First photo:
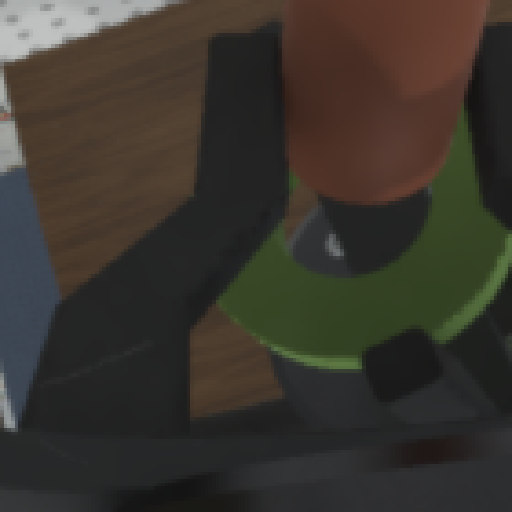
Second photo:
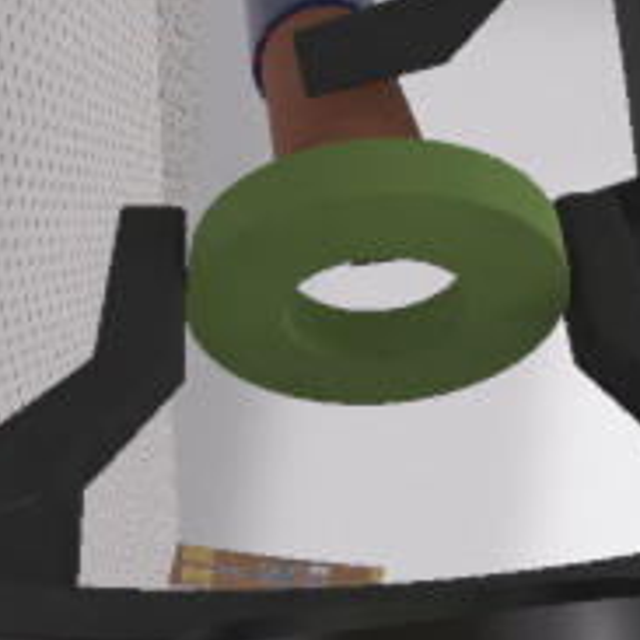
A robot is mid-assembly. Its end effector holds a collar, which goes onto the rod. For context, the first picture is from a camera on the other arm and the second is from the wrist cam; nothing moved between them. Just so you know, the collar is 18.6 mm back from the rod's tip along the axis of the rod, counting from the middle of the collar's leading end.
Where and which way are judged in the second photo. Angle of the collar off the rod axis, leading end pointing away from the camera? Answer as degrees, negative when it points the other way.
-17.3
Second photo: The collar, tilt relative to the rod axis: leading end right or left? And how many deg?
Right, 9.6 deg
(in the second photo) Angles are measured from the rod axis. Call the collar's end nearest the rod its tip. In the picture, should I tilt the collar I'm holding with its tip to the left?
Yes
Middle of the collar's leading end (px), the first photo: (349, 200)
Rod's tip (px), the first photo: (364, 129)
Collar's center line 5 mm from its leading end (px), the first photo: (356, 211)
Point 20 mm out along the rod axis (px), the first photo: (350, 206)
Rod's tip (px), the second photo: (357, 188)
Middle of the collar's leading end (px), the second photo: (375, 260)
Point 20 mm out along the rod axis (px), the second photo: (379, 267)
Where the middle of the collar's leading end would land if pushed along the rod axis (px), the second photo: (356, 187)
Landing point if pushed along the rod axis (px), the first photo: (362, 128)
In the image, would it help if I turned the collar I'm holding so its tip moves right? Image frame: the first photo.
Yes
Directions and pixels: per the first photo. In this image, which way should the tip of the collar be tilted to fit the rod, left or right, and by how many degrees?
Right, 14.3 degrees
